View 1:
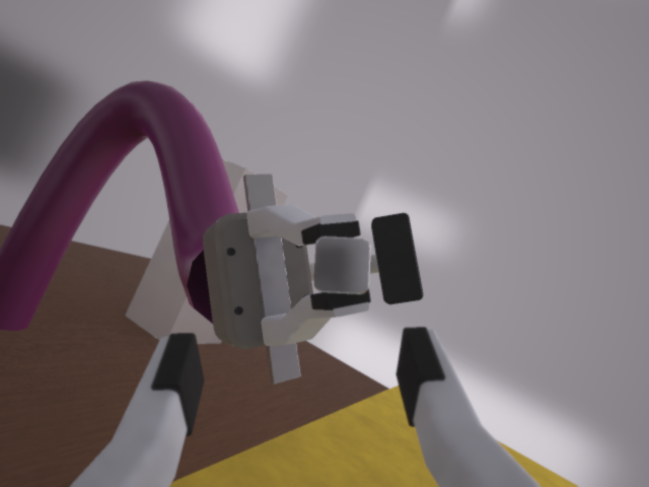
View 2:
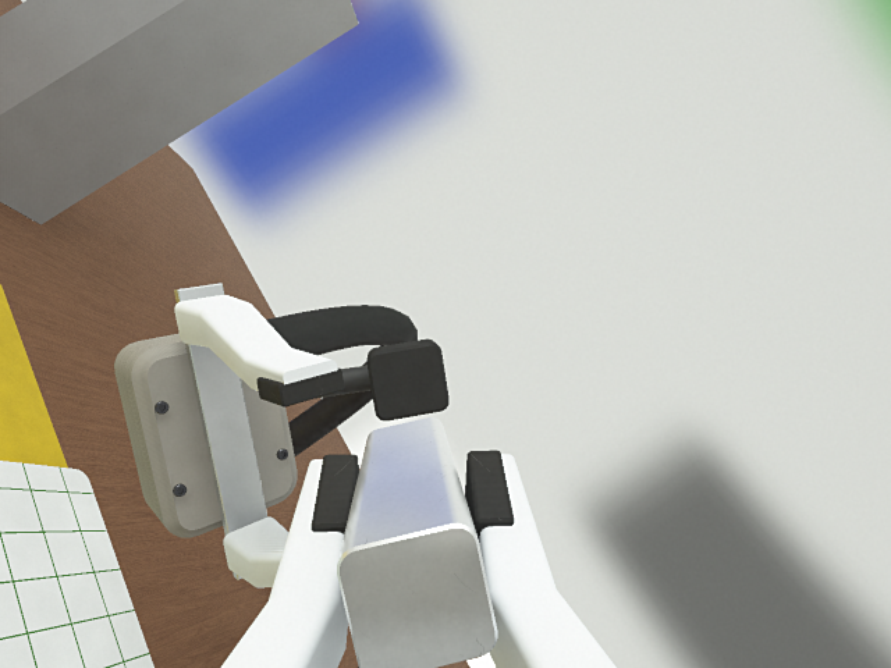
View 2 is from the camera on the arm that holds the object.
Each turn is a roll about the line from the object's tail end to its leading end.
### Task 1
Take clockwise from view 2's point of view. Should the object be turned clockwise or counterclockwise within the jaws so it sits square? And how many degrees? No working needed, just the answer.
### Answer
11° clockwise
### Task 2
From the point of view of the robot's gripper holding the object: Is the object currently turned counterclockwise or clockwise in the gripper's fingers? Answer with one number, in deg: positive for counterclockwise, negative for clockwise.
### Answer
11
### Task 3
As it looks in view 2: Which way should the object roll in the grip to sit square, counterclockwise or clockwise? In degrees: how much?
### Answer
11° clockwise
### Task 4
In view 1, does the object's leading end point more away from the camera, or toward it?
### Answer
toward
